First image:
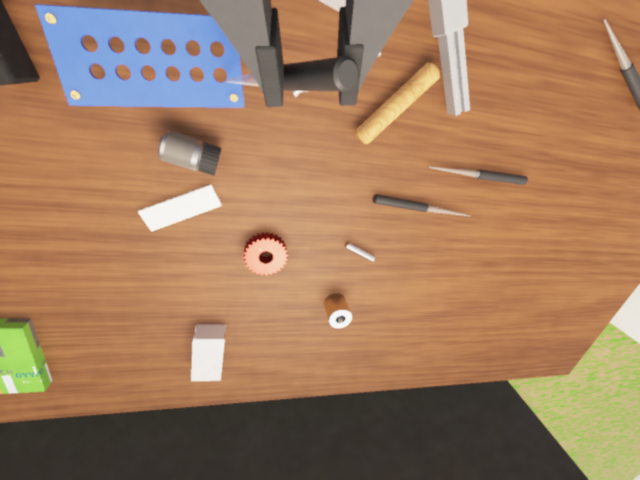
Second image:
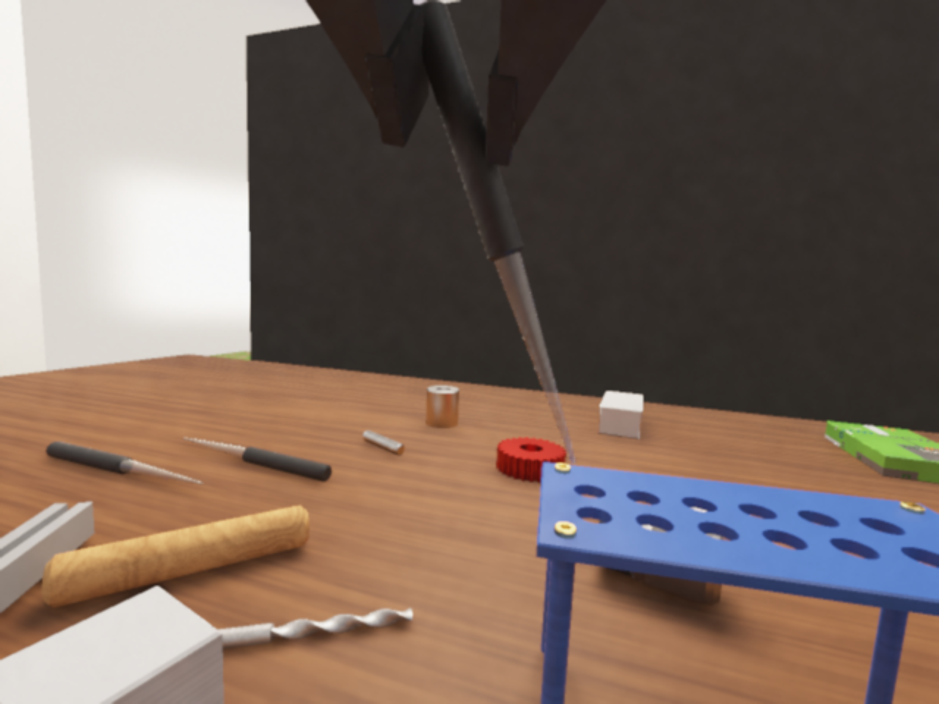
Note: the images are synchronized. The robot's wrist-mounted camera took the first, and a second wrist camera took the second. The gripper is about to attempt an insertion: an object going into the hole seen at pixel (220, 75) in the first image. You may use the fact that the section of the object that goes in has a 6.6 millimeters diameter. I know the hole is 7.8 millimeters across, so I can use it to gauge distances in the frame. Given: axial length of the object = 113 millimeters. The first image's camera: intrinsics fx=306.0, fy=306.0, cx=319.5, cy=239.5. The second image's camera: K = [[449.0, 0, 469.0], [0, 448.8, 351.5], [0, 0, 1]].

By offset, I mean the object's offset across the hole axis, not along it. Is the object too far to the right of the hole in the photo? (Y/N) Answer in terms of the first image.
Y

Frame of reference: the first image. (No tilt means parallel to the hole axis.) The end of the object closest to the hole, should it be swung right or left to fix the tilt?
It should be swung right.

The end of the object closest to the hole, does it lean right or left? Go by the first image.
It leans left.

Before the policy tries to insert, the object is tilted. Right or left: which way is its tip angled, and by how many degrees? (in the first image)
Left, 21 degrees

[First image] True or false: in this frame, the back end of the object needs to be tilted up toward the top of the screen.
False

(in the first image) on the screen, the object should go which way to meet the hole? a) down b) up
b
